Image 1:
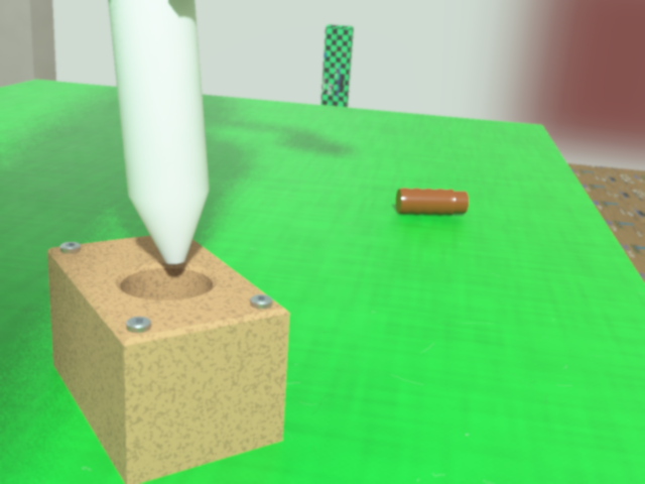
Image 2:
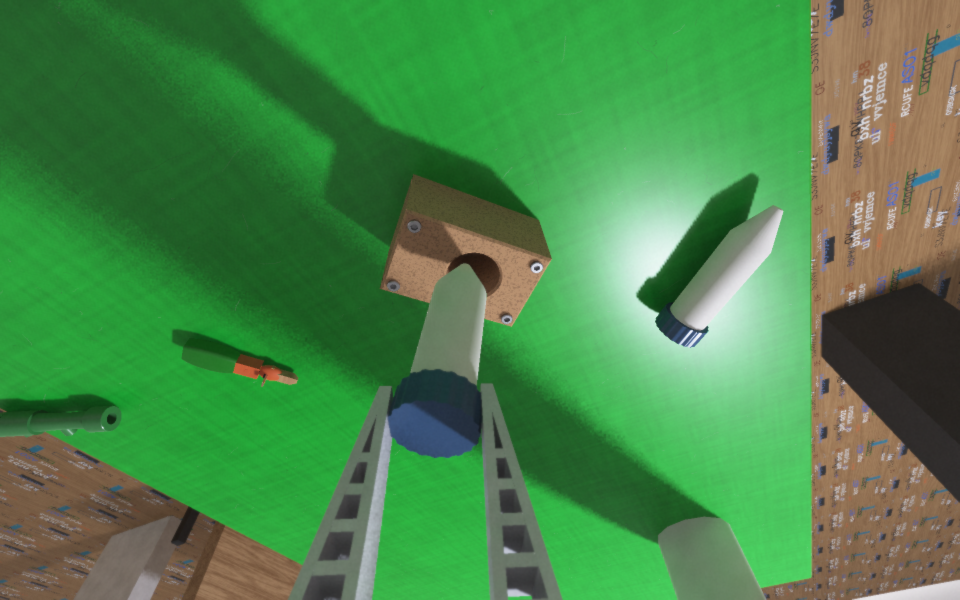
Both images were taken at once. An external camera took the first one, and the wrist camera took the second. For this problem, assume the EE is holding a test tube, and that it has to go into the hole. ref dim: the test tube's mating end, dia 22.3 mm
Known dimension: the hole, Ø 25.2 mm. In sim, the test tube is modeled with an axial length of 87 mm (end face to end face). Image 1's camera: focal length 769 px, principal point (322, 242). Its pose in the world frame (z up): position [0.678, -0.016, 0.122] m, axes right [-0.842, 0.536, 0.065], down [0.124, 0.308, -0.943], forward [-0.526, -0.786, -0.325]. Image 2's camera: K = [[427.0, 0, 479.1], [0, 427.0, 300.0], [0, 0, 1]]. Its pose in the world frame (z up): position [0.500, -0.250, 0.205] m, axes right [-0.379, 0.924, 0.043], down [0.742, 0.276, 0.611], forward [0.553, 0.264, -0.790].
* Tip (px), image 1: (175, 261)
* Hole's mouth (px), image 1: (167, 280)
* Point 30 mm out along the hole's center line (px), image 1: (167, 175)
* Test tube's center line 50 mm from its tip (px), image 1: (159, 82)
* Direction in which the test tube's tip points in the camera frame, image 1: [0.04, 0.97, 0.26]
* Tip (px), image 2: (465, 268)
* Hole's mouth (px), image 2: (473, 277)
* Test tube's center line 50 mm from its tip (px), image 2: (450, 344)
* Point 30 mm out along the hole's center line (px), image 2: (475, 318)
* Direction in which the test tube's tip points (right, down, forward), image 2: [0.08, -0.61, 0.79]
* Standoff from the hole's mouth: 3 mm
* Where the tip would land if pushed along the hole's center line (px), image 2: (465, 265)
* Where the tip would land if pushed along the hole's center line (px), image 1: (175, 270)

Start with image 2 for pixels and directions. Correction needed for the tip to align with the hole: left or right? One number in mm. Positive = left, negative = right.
-4

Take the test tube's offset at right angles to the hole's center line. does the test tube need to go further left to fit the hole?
no

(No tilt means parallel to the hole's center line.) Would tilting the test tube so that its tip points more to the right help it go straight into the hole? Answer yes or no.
no

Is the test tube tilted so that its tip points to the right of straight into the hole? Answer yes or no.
yes

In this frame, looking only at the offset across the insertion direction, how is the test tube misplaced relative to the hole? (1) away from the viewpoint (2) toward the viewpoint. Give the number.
2

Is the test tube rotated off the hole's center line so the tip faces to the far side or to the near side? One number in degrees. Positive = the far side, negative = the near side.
0

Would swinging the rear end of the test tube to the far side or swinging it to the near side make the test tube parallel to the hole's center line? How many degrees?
0°

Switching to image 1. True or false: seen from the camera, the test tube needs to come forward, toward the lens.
True

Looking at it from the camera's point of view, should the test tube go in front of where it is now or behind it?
front

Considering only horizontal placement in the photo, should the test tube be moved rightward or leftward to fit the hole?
It should be moved leftward.
